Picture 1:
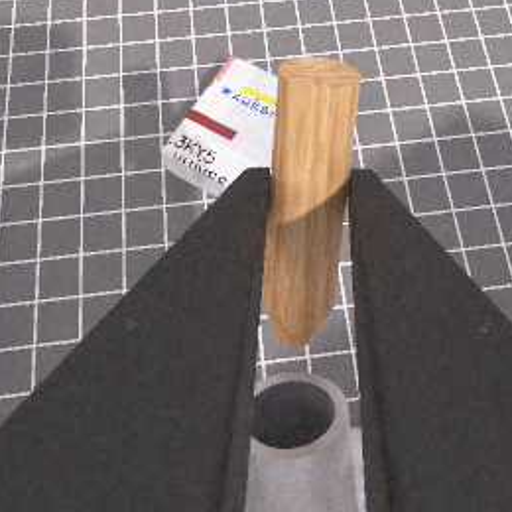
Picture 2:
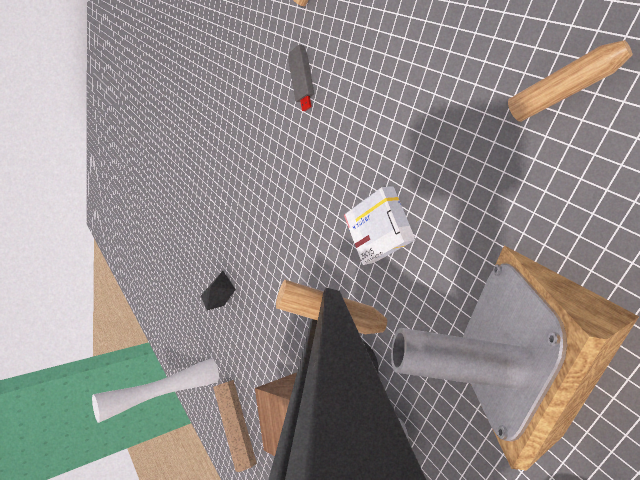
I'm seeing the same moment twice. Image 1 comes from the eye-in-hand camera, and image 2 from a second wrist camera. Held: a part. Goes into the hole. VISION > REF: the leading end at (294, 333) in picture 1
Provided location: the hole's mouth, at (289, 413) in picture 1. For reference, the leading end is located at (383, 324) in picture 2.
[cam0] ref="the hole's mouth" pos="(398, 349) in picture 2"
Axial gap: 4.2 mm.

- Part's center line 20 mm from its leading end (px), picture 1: (306, 204)
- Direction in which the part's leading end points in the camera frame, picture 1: [-0.08, 0.94, 0.34]
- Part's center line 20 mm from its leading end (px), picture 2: (331, 309)
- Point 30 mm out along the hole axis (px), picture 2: (310, 336)
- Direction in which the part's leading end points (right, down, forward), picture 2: [0.92, 0.31, 0.23]
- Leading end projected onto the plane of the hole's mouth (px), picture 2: (395, 326)
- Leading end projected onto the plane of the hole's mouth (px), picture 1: (297, 359)
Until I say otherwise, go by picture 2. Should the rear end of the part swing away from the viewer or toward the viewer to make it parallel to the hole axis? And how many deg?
7 deg away
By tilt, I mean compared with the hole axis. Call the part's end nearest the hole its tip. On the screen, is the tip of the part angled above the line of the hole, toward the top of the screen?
No
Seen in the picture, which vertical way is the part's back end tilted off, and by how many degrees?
Up, 7°
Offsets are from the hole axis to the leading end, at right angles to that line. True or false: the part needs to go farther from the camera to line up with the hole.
False
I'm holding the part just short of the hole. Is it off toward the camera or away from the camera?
It's off away from the camera.
